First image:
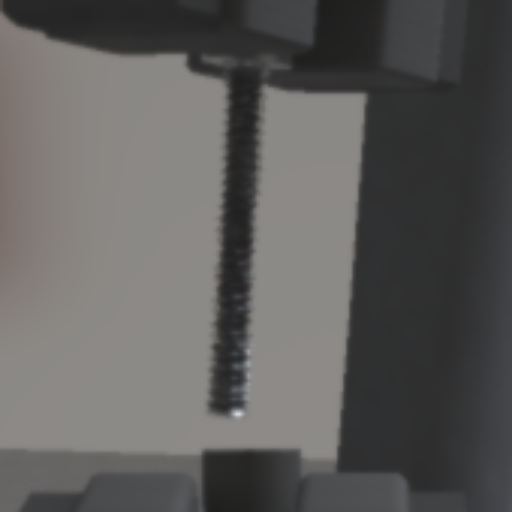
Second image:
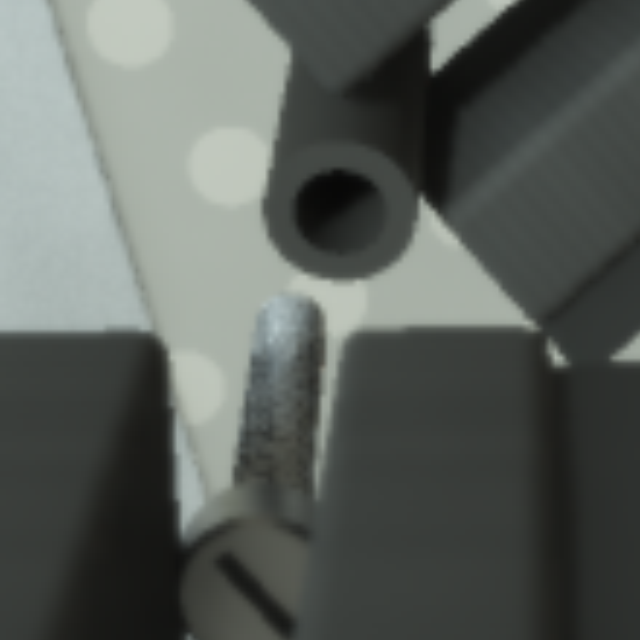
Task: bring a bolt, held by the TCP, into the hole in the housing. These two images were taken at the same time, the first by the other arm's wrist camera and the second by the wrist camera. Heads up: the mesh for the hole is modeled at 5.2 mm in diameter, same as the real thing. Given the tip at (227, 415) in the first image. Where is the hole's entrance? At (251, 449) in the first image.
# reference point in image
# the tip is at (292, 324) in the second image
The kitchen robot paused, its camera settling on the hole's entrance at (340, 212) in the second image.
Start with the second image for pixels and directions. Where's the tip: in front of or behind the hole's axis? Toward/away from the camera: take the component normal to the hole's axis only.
behind
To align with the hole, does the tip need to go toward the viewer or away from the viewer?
toward
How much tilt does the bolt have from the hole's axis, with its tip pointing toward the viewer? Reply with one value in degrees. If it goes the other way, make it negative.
-7.9
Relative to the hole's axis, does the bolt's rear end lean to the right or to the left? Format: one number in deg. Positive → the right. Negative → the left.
0.9
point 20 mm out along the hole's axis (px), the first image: (248, 211)
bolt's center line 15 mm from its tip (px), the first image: (236, 244)
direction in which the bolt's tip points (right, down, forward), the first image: [-0.08, 0.97, 0.23]
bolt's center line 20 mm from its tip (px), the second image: (274, 471)
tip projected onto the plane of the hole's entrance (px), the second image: (295, 300)
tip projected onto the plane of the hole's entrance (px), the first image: (227, 447)
